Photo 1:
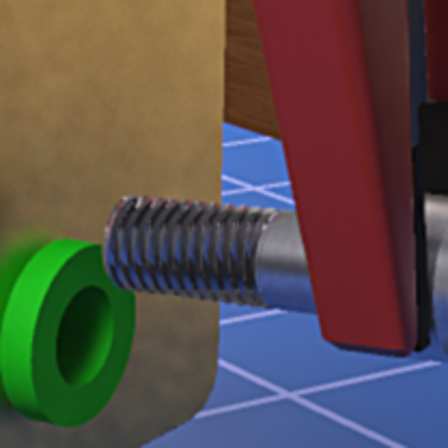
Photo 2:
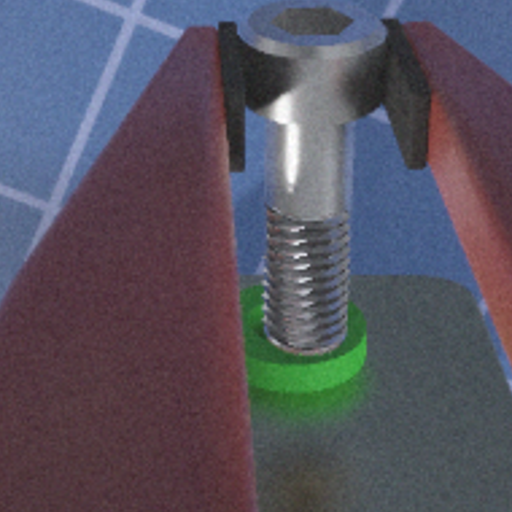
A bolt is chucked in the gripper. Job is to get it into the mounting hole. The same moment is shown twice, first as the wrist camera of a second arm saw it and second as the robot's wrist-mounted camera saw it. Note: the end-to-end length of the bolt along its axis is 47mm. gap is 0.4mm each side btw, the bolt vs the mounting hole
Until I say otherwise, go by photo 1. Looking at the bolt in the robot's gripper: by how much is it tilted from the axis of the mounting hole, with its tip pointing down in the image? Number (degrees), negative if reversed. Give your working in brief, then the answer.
Tip at (127, 242)
30 mm back along its center line: (344, 267)
If it were straight, that would be at (344, 283)
The difference has a component of 15.3 px up in the image
At about 8.71 px/mm, that's 15.3 / 8.71 = 1.8 mm
Its back end leans asin(1.8 / 30) = 3° that way, so its tip points down in the image
=> 3
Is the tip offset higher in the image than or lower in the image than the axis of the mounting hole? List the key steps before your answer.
Tip at (127, 242), mounting hole at (85, 336)
Gap along the axis ≈ 6.9 mm
Pushed straight in, it lands at (80, 233)
Its miss has a component of 99.8 px up in the image
Scale that way ≈ 8.1 px/mm
Offset = 99.8 / 8.1 = 12.3 mm
=> higher
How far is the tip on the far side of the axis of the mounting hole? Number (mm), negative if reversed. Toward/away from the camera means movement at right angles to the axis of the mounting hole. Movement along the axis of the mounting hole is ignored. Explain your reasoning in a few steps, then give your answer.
Photo 1: tip at (127, 242), mounting hole at (85, 336)
Photo 2: tip at (304, 331), mounting hole at (289, 321)
Let g be the gap along the axis, d the offset away from photo 1's camera, and s the offset downward in photo 1
s ≈ -12.3 mm
In photo 1 it looks 2.5 mm out along the axis: 0.84 g + 0.54 d + 0.01 s = 2.5
In photo 2 it looks 2.1 mm across the axis (right is positive): -0.96 d + 0.28 s = 2.1
Solving: g = 6.8 mm, d = -5.8 mm
=> -5.8
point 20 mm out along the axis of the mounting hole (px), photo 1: (222, 365)
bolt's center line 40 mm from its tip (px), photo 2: (310, 72)
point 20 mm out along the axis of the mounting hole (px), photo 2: (291, 203)
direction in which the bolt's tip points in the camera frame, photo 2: [0.03, 0.92, 0.38]
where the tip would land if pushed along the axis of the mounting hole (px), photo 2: (304, 373)
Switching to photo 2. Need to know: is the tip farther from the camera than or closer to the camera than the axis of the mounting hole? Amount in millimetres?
closer, 13.5 mm
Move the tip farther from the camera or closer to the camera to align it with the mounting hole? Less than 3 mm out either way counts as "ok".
farther
